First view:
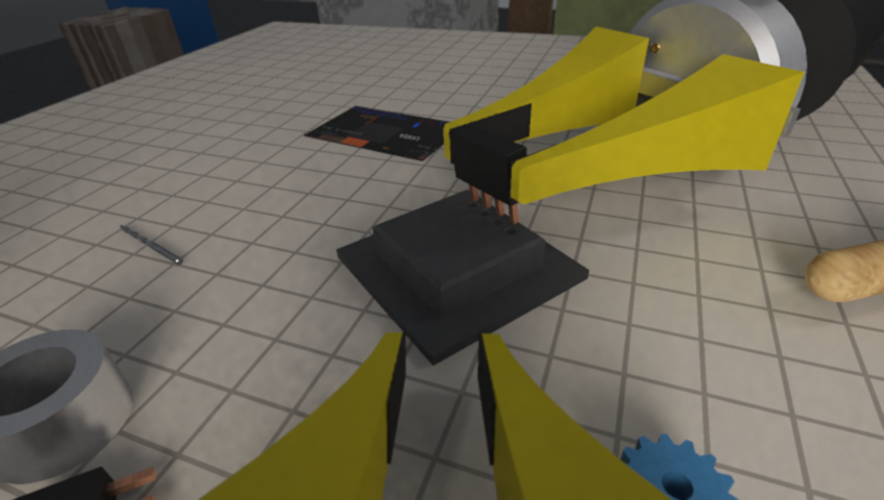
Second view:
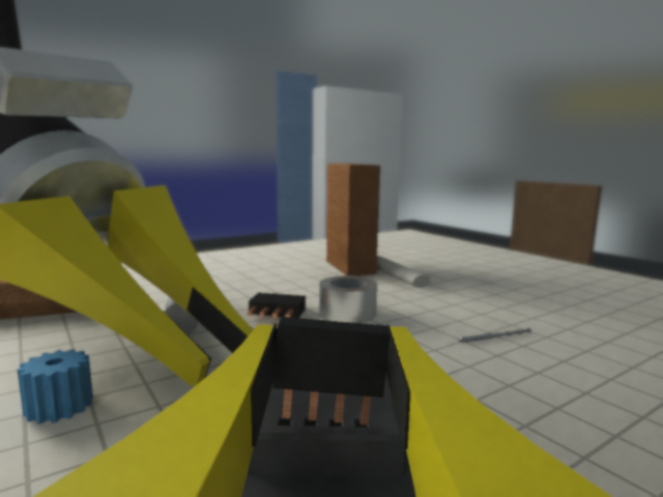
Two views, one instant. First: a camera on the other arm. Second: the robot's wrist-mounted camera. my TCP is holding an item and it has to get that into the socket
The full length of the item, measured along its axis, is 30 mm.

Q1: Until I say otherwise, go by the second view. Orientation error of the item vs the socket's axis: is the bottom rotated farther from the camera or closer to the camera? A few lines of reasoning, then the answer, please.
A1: Bottom at [325, 419]
30 mm back along its center line: [333, 325]
If it were straight, that would be at [326, 327]
The difference has a component of 3.6 px farther from the camera
At about 1.24 px/mm, that's 3.6 / 1.24 = 2.9 mm
Its top leans asin(2.9 / 30) = 6° that way, so its bottom points closer to the camera
=> Closer

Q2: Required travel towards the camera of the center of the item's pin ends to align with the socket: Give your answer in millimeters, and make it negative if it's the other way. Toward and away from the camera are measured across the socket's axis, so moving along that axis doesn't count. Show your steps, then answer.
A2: The second view: bottom at [325, 419], socket at [323, 422]
The first view: bottom at [493, 210], socket at [491, 216]
Let g be the gap along the axis, d the offset away from the second view's camera, and s the offset to the right in the second view
s ≈ 0.6 mm
In the second view it looks 0.8 mm out along the axis: 0.84 g + 0.54 d = 0.8
In the first view it looks 2.6 mm out along the axis: 0.84 g - 0.35 d + 0.41 s = 2.6
Solving: g = 2.1 mm, d = -1.7 mm
=> -1.7
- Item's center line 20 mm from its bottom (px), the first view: [488, 164]
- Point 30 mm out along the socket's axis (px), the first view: [492, 145]
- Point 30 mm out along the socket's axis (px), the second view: [324, 332]
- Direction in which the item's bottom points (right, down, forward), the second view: [-0.09, 0.99, 0.10]
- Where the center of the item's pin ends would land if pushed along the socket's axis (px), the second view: [325, 425]
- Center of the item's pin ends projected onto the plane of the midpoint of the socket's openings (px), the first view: [493, 214]

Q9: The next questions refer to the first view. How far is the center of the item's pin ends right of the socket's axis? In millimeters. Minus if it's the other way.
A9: 1.0

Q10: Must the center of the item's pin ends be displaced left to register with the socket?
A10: Yes

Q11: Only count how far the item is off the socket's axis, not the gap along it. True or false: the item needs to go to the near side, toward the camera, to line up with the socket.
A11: True
